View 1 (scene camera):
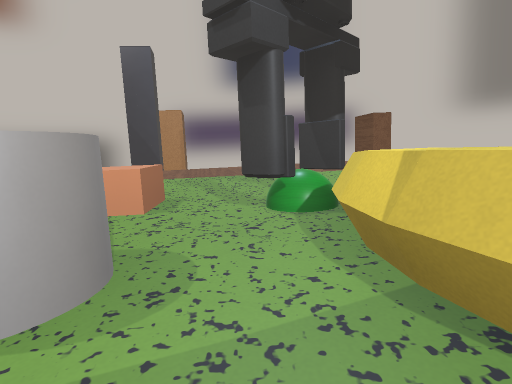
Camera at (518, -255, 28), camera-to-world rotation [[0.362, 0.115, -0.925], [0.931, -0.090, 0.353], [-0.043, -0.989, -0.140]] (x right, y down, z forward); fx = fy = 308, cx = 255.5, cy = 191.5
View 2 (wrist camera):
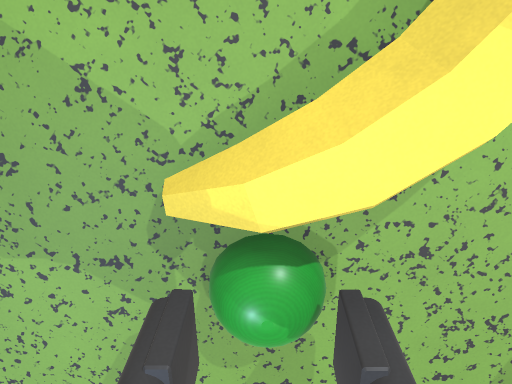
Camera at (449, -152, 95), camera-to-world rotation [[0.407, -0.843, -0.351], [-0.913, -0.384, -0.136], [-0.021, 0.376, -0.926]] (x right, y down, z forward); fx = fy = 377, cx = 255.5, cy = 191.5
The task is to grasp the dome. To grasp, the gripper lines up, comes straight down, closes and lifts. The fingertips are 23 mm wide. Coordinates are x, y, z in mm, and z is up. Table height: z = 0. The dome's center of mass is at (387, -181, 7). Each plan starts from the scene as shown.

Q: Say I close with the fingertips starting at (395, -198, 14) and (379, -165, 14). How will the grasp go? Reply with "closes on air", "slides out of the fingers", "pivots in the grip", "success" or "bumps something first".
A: slides out of the fingers

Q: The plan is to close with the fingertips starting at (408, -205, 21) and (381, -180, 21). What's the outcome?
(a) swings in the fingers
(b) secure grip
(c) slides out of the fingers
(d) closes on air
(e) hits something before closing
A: d
